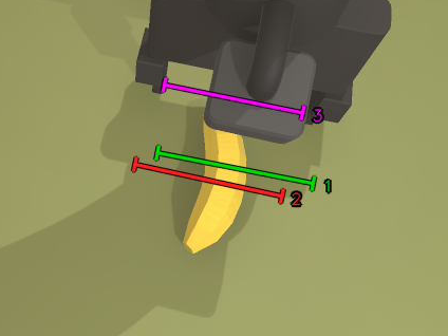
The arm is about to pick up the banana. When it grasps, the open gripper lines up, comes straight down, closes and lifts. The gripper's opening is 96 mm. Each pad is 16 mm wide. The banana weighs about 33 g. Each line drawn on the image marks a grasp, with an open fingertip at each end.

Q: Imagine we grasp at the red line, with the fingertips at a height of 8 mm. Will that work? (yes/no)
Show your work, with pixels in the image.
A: Open fingertips: [135, 164] and [281, 196]
Way in: clear.
The fingers overlap it by 15 mm from their tips.
Width at the pads: 26 mm
Once gripped, the pads press on it head-on.
Weight: about 33 g
Center of mass: [219, 176], 4 mm horizontally from the middle of where it's gripped
The pads can hold that.
Answer: yes
